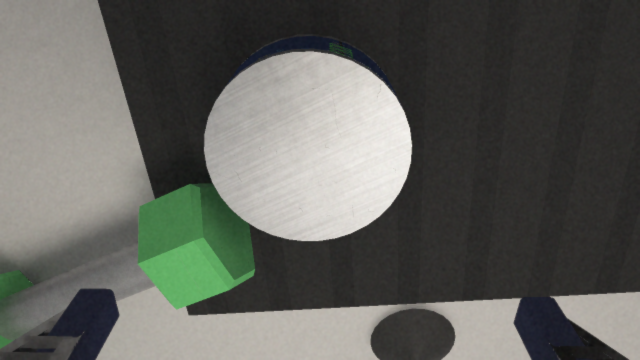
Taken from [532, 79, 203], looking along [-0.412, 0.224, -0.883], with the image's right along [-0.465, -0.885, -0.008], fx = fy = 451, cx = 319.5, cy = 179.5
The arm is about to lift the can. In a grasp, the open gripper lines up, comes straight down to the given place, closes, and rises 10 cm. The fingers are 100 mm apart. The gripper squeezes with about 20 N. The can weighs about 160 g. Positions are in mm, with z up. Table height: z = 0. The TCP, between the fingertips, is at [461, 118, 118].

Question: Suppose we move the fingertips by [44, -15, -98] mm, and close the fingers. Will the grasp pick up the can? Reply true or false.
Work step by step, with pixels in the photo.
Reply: Open fingertips: [173, 38] and [426, 44]
Their height above the table: 20 mm
Way in: clear.
The fingers overlap it by 15 mm from their tips.
They only catch its edge, so the first finger pushes it aside.
Answer: false

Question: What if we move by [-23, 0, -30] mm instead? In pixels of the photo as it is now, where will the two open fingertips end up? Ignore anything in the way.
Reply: [199, 286] and [502, 292]
